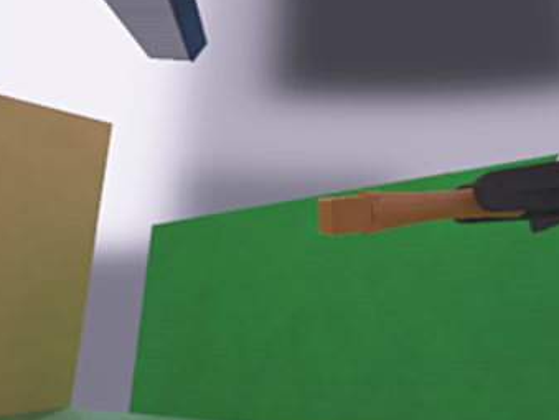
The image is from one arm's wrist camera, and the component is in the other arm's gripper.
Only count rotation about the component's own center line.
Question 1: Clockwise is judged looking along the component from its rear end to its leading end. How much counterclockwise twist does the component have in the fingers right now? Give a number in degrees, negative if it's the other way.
15.7
